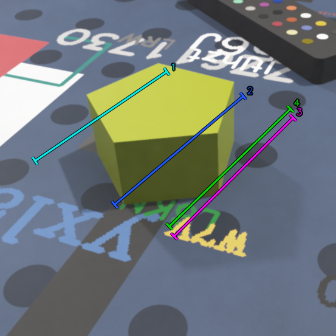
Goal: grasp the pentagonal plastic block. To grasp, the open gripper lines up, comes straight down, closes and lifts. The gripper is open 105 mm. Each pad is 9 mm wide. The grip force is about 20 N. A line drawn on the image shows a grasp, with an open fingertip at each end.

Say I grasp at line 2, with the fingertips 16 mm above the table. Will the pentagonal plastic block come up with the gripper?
Yes.
